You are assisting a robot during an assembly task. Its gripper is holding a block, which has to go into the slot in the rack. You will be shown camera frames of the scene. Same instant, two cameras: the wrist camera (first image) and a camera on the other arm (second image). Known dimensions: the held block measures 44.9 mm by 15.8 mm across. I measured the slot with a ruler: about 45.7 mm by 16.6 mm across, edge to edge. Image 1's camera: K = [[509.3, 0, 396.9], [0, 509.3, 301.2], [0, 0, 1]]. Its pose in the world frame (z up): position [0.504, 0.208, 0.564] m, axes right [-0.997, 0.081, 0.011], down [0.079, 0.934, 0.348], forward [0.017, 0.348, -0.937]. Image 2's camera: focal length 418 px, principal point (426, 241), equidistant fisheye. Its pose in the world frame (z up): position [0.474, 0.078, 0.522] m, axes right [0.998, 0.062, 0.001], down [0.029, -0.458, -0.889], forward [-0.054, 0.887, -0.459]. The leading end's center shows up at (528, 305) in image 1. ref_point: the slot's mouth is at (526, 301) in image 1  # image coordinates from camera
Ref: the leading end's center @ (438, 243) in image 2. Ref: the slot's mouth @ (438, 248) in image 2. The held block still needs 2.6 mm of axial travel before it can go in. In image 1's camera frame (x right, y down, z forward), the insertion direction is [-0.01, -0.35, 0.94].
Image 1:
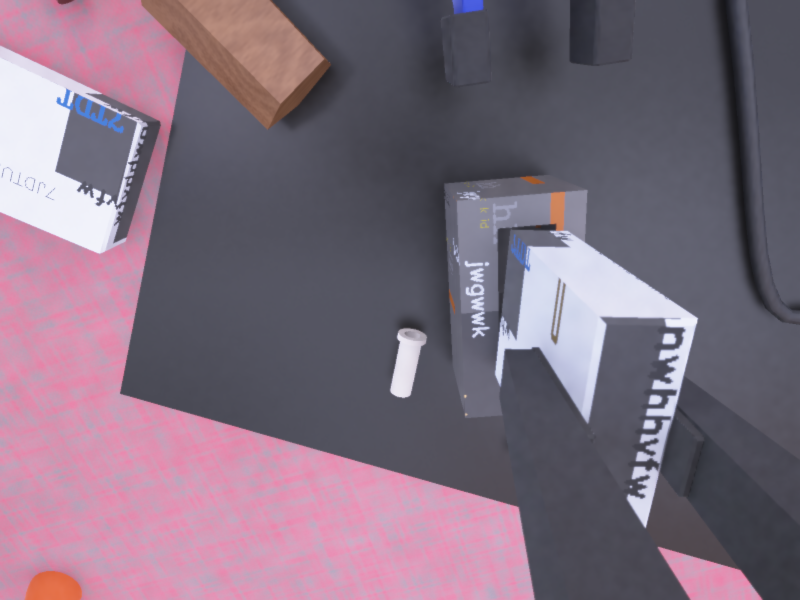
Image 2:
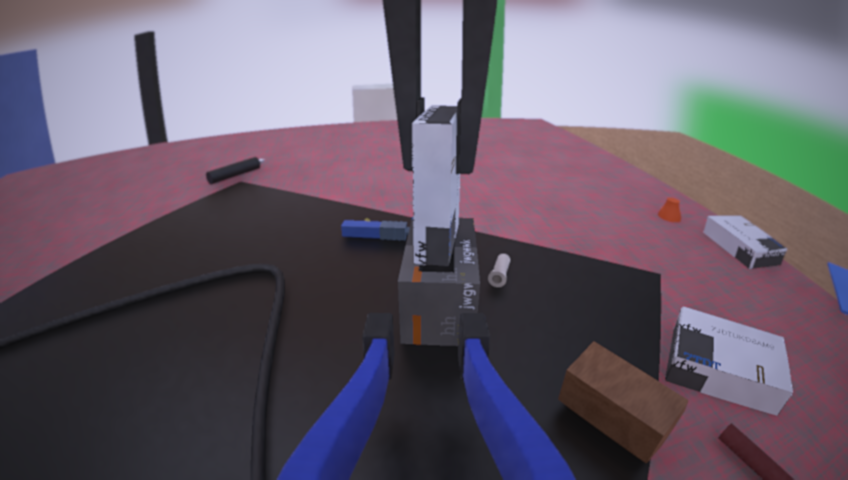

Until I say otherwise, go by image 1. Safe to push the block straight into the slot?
No. Turn the block 6° counterclockwise, as seen from its rear end. Then slide it straight in.
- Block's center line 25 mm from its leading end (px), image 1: (554, 341)
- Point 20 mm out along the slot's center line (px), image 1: (545, 328)
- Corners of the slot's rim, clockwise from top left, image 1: (497, 228), (556, 223), (552, 367), (499, 371)
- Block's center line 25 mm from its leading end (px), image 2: (438, 197)
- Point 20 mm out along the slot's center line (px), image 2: (438, 211)
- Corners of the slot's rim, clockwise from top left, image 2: (424, 228), (454, 229), (454, 272), (418, 271)
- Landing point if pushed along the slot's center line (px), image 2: (438, 248)
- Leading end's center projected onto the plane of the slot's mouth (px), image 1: (526, 302)
